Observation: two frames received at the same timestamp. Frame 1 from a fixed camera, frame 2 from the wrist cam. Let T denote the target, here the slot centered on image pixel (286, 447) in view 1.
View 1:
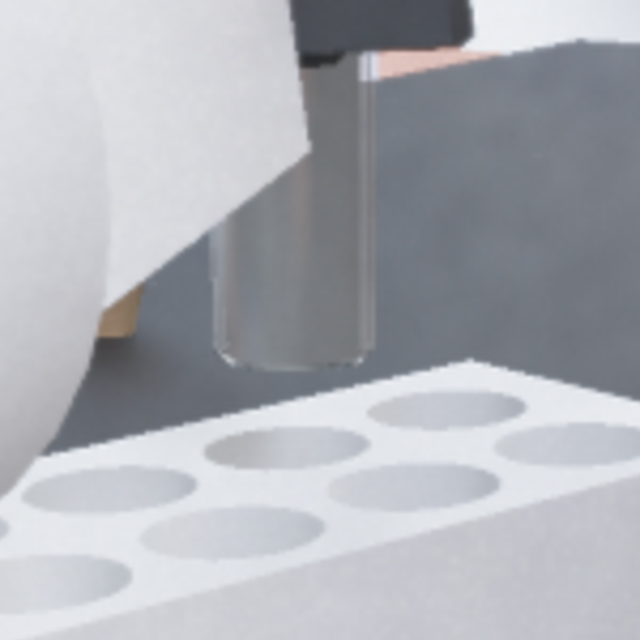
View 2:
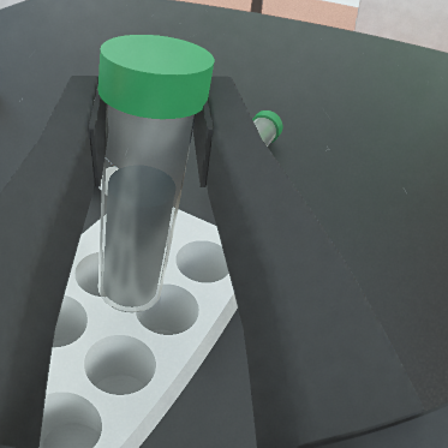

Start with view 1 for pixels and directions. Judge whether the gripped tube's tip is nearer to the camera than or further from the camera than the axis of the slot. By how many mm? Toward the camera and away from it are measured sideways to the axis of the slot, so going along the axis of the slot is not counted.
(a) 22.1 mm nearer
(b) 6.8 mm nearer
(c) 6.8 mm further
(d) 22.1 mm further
a

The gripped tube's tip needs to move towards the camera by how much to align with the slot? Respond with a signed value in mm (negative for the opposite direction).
-22.1

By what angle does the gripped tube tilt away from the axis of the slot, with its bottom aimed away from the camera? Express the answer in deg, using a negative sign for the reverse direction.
0
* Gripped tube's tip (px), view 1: (293, 354)
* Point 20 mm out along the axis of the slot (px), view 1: (275, 299)
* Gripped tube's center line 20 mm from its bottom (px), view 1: (291, 192)
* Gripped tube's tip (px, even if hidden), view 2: (129, 288)
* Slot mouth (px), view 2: (104, 273)
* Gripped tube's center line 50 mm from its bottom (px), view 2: (144, 161)
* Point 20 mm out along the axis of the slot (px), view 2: (103, 237)
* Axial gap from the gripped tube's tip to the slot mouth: 17.6 mm
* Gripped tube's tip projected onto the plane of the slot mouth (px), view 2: (129, 317)
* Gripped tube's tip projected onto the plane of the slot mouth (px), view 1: (303, 491)

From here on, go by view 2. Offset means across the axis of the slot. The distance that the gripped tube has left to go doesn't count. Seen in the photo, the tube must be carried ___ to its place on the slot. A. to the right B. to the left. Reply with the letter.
B

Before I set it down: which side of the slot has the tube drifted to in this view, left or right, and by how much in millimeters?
Right, 8.5 millimeters
